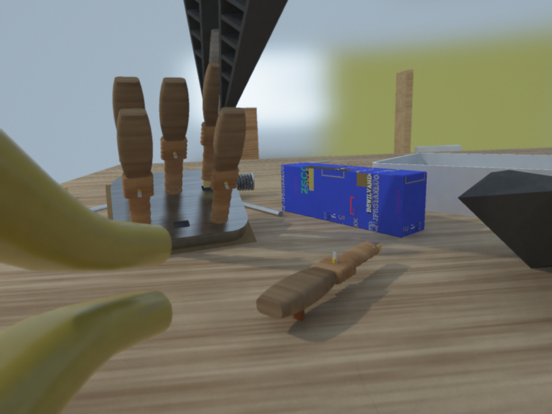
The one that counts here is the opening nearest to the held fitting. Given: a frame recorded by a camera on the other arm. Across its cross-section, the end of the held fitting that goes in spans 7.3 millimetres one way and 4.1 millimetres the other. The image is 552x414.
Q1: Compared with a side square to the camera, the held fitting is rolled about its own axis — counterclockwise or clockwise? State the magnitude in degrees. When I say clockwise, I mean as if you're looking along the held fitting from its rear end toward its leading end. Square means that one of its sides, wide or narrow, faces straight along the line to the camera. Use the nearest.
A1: Can't tell exactly from this view: somewhere between 7.0 deg counterclockwise and 36.0 deg counterclockwise. I'd look again from closer, or from another side.
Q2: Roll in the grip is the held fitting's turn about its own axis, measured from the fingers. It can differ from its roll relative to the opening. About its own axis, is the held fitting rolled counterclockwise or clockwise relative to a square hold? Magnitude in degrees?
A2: Hard to tell from this view: somewhere between 31.0 deg clockwise and 2.0 deg clockwise. A closer look or another angle would help.
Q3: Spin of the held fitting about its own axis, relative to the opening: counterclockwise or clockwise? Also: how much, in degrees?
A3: Unclear from this view: somewhere between 19.0 deg clockwise and 10.0 deg counterclockwise. I'd look again from closer, or from another side.
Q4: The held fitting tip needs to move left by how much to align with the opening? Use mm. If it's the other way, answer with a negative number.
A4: 0.2
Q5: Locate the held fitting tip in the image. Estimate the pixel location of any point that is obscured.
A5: (209, 185)
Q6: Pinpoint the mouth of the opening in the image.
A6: (208, 187)
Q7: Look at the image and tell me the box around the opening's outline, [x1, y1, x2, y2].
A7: [200, 184, 216, 191]
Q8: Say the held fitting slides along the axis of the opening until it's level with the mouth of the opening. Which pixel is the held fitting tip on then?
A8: (208, 187)
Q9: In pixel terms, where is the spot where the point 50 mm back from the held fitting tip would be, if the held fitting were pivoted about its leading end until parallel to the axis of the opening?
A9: (215, 111)
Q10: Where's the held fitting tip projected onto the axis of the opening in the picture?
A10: (208, 185)
